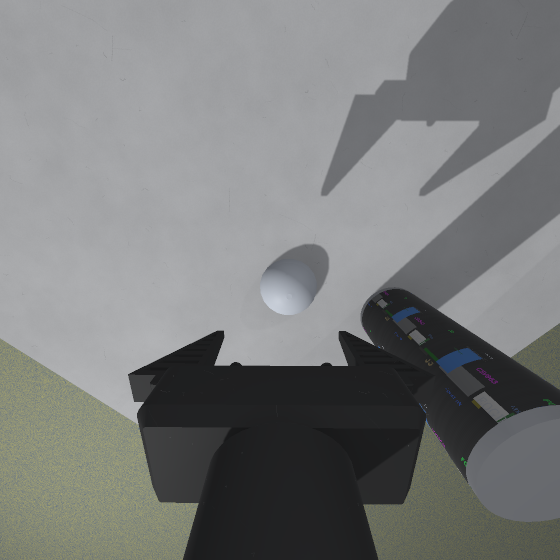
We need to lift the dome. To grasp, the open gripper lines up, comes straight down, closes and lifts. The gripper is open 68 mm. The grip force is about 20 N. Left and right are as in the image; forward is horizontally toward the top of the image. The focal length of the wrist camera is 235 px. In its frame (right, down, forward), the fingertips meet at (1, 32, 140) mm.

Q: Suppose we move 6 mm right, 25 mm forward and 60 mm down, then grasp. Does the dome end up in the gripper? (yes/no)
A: no

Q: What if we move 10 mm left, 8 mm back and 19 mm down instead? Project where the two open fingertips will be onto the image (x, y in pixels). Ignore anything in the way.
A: (216, 330) and (316, 331)

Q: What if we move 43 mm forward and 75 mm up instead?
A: (138, 332) and (424, 333)

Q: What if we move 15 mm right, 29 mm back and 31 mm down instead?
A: (255, 346) and (345, 347)

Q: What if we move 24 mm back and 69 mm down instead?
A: (243, 318) and (319, 319)

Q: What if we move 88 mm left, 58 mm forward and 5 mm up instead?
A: (41, 236) and (174, 237)
